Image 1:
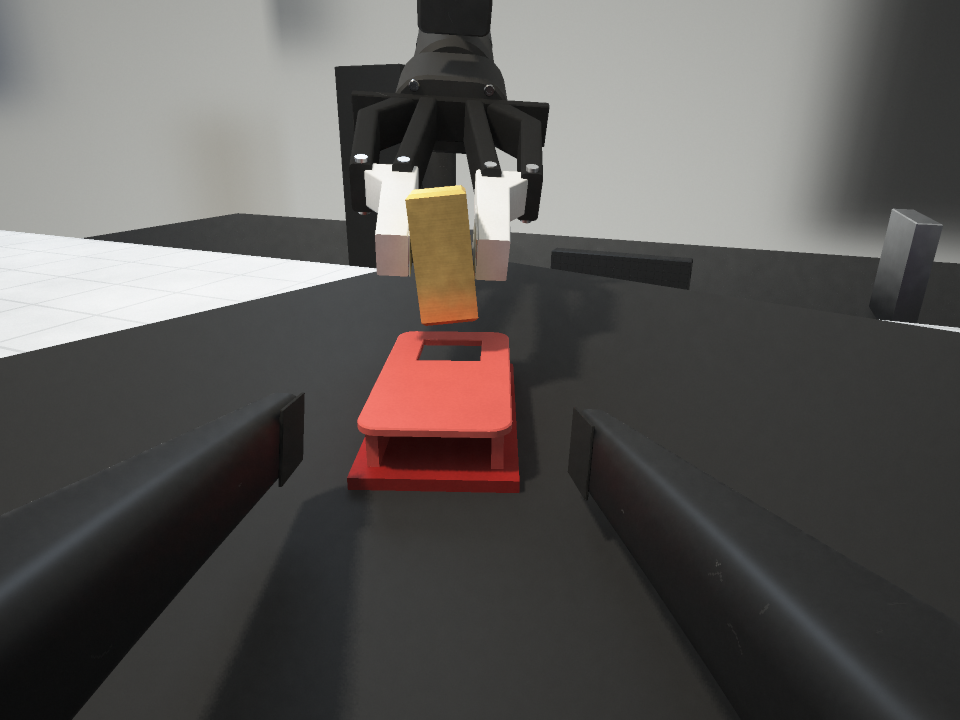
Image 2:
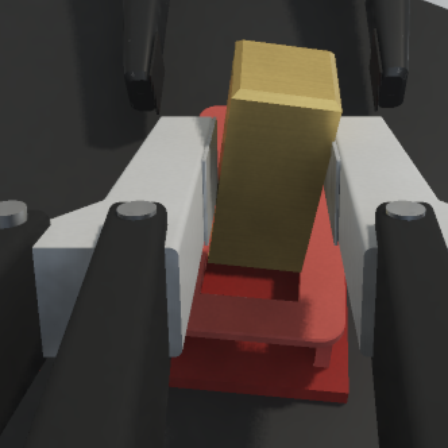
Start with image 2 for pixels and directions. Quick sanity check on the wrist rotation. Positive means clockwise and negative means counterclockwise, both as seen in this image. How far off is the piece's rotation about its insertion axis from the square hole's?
-4°
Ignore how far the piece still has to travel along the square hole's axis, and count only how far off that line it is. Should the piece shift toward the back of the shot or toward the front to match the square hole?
Toward the back
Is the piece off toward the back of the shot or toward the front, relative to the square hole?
Toward the front
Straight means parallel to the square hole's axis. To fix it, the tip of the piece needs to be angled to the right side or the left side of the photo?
It needs to be angled to the right side.
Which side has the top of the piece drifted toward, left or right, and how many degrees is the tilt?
Right, 5°
